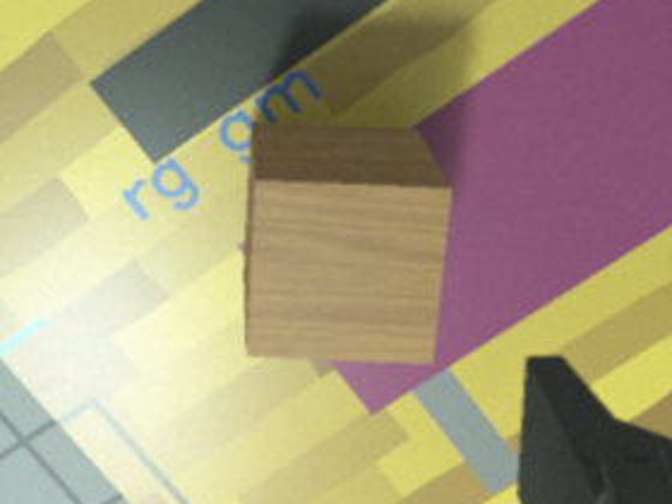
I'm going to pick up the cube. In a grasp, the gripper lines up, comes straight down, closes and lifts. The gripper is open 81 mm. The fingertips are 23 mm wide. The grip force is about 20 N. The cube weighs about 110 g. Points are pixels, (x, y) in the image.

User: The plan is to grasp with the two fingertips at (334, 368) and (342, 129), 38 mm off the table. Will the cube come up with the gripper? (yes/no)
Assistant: yes
